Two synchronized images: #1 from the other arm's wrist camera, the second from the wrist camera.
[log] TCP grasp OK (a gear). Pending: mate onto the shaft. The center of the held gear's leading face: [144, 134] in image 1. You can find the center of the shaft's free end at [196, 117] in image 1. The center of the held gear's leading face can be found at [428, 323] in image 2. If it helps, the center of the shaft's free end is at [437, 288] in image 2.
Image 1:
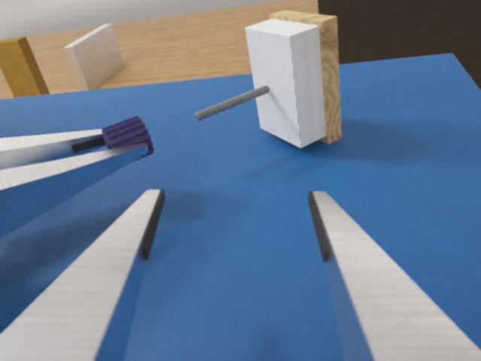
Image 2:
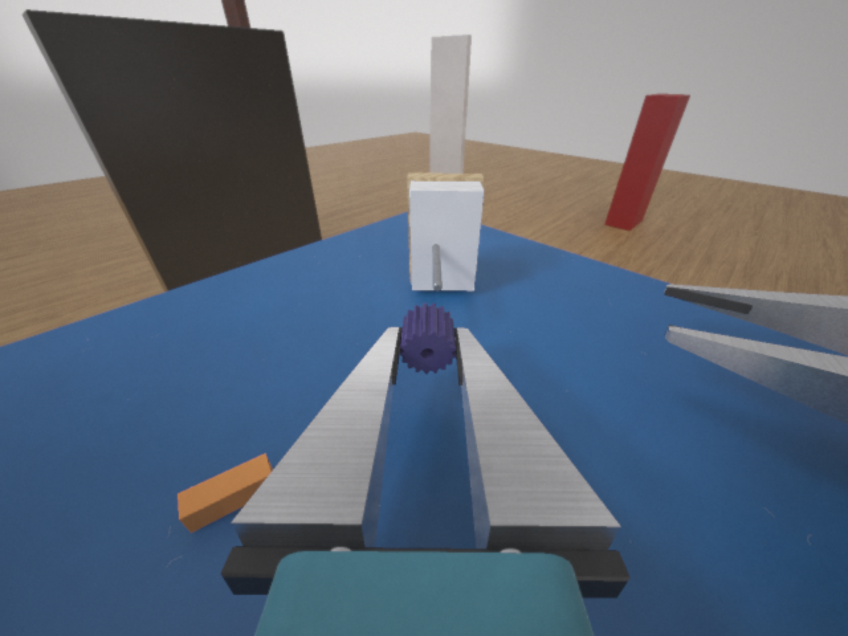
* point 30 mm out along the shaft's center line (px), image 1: [152, 135]
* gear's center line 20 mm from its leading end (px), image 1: [113, 147]
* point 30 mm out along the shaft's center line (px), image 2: [439, 319]
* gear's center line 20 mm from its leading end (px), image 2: [427, 351]
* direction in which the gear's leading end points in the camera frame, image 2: [0.01, -0.59, 0.81]
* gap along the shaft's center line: 33 mm
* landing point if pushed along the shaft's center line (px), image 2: [428, 288]
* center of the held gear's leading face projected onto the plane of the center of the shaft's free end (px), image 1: [192, 115]

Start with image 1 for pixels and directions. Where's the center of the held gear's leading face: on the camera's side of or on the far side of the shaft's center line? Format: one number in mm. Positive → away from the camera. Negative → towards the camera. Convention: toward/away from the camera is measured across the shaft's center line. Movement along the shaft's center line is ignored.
5

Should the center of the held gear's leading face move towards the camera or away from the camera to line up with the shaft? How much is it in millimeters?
towards, 5 mm

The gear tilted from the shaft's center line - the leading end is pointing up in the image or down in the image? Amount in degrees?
0 deg

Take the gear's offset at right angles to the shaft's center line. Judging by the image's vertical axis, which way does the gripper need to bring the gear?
Down

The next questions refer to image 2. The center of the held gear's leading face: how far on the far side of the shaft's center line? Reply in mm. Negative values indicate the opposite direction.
0
